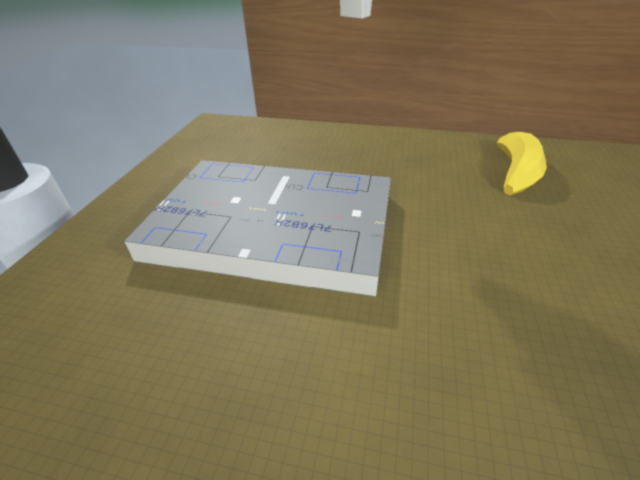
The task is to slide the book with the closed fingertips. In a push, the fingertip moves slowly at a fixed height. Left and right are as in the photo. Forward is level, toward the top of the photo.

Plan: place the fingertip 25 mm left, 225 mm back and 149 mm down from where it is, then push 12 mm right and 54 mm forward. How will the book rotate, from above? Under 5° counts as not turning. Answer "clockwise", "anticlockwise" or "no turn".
anticlockwise
